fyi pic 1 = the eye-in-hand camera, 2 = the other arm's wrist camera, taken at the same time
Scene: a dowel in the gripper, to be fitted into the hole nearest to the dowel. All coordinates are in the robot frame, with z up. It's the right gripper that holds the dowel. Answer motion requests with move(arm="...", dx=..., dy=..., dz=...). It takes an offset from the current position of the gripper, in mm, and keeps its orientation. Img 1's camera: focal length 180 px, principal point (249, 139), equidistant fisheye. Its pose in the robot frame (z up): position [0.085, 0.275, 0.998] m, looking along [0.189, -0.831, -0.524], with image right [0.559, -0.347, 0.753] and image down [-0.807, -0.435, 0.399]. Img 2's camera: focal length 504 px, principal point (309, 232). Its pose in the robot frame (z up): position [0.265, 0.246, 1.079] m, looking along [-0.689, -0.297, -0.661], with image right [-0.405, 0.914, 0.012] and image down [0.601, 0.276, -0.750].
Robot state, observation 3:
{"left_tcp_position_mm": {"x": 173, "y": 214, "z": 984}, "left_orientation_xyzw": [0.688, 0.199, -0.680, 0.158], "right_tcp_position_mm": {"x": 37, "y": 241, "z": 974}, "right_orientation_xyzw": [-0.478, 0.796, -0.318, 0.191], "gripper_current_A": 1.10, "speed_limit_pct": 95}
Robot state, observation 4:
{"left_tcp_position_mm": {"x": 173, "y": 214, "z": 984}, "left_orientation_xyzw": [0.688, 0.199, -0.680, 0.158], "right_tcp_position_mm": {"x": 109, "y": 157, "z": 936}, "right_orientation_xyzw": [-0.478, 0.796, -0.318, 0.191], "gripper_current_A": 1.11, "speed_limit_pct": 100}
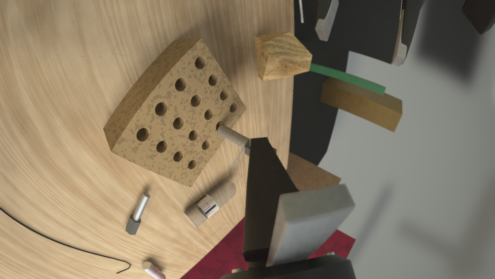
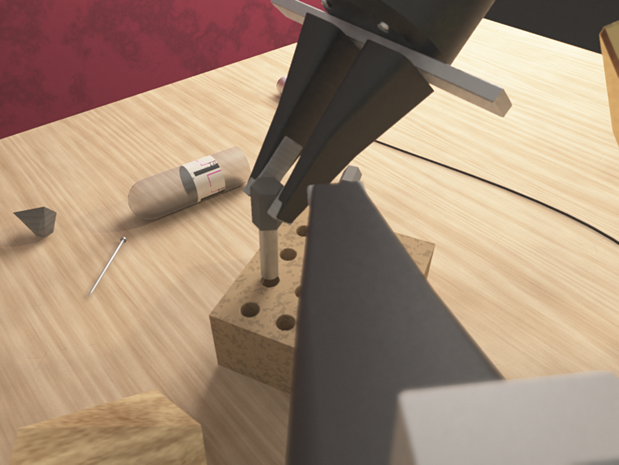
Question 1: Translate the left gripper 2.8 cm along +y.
move(arm="left", dx=0, dy=28, dz=0)
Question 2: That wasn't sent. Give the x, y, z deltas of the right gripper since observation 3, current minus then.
{"x": 72, "y": -84, "z": -38}
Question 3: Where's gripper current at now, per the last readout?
1.11 A
